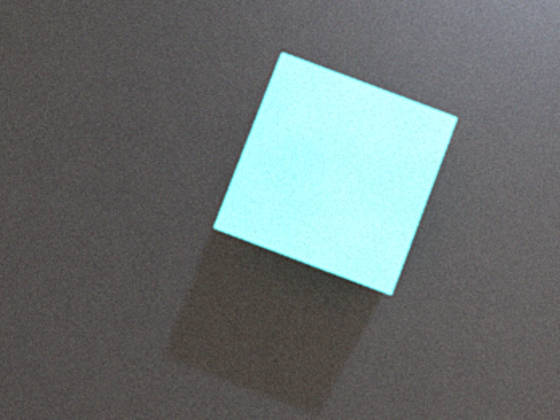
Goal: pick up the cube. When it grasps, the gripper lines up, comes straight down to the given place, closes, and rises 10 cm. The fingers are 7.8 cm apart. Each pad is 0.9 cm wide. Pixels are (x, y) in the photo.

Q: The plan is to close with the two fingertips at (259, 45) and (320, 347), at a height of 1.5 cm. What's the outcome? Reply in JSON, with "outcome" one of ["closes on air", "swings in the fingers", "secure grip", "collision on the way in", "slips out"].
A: {"outcome": "slips out"}
